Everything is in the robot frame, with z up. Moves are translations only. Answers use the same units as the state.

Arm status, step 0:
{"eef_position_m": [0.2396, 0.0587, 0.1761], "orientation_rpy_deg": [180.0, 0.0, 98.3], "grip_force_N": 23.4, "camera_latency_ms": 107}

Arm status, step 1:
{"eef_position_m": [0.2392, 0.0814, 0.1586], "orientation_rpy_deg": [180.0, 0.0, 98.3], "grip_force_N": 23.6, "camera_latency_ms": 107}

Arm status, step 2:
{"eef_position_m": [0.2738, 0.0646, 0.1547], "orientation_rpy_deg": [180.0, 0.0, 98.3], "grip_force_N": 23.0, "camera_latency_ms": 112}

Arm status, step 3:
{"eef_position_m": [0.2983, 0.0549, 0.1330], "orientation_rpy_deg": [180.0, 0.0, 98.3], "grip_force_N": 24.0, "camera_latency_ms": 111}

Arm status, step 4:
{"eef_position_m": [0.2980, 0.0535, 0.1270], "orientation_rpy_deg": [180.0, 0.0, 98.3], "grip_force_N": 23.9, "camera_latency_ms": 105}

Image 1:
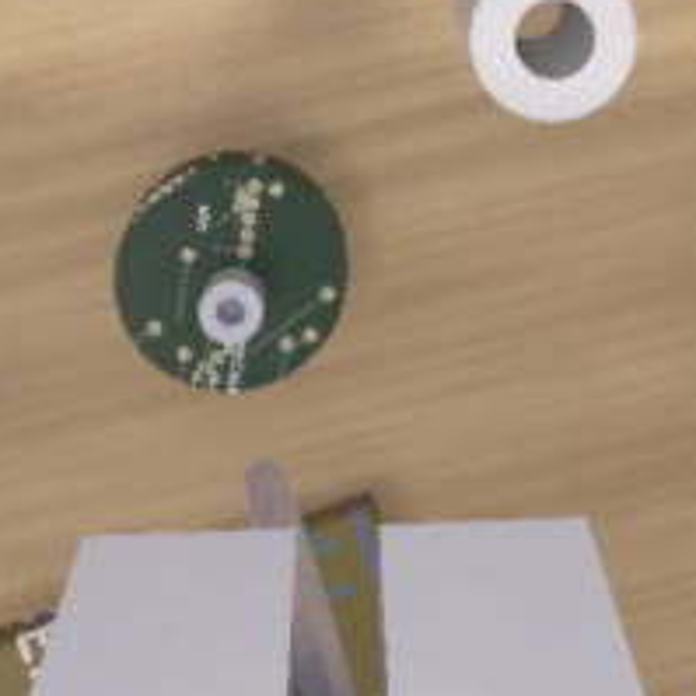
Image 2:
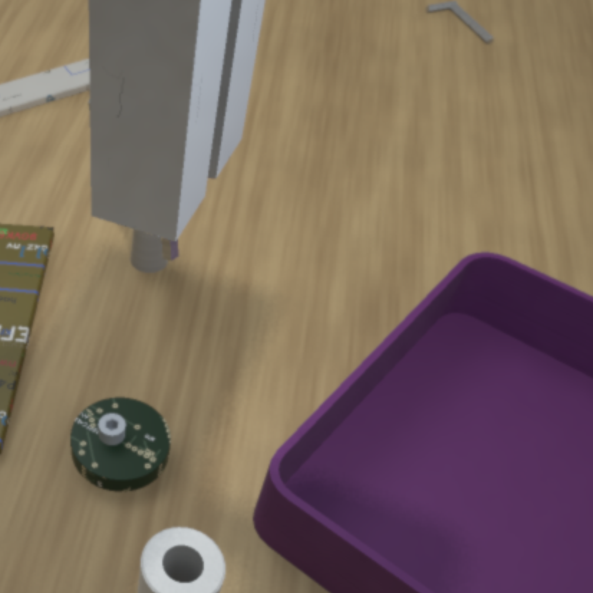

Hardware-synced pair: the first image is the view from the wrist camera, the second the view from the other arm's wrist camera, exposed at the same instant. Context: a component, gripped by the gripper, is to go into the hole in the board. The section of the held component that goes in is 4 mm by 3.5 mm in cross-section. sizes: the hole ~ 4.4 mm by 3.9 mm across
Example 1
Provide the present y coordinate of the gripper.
0.0535
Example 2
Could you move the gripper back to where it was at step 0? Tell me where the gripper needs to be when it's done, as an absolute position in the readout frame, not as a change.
[0.2396, 0.0587, 0.1761]
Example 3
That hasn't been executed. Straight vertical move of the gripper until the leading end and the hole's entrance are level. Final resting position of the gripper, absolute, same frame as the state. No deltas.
[0.2980, 0.0535, 0.0382]
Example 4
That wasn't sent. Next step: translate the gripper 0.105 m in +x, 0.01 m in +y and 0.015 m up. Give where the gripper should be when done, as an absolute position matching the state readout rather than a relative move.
[0.4030, 0.0635, 0.1420]
